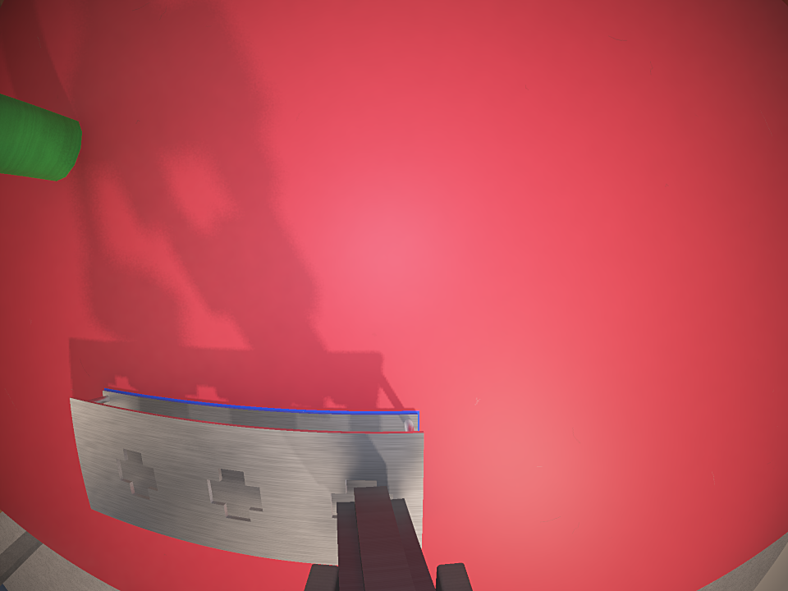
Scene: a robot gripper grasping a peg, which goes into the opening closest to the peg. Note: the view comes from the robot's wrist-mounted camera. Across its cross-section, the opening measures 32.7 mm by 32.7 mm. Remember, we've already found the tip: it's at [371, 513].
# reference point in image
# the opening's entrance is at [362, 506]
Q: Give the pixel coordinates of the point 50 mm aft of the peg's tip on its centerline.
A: [384, 587]

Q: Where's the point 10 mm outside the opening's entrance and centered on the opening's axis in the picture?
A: [360, 516]

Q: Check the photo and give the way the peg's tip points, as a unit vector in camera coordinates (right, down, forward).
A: [-0.15, -0.05, 0.99]

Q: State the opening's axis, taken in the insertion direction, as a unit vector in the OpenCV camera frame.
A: [-0.02, 0.07, 1.00]

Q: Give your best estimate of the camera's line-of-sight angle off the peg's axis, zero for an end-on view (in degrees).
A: 38 deg

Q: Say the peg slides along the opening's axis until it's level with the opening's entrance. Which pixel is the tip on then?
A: [372, 500]

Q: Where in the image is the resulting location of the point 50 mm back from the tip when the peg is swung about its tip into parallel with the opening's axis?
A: [365, 577]

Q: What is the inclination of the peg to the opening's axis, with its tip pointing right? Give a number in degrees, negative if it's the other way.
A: -8

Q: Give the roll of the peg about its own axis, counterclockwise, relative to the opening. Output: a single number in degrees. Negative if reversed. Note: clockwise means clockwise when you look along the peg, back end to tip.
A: 0

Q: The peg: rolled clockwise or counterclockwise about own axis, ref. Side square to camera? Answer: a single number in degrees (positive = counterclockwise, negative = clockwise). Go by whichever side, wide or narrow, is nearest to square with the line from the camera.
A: -6

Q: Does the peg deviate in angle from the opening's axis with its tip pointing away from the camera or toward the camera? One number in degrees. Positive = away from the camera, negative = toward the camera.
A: -6

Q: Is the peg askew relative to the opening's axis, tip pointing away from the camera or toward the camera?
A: Toward

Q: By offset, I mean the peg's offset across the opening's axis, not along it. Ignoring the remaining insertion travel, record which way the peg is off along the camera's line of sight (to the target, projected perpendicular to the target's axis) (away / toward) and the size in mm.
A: Toward, 5 mm
